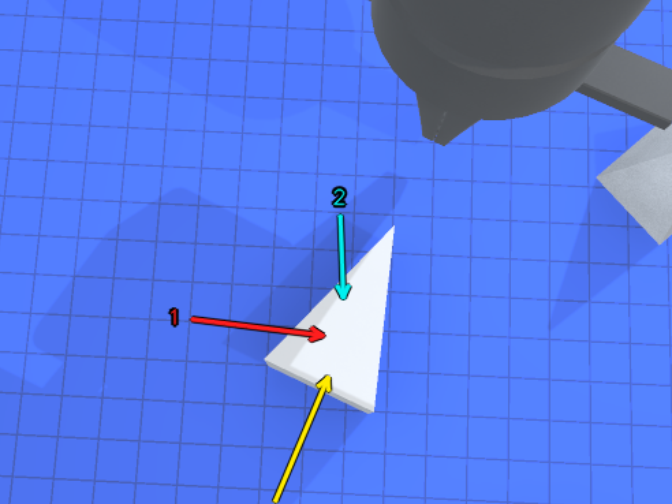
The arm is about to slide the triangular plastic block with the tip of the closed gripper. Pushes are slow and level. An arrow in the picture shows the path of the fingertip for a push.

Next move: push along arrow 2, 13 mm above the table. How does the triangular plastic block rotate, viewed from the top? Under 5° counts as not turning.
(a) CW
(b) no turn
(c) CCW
a
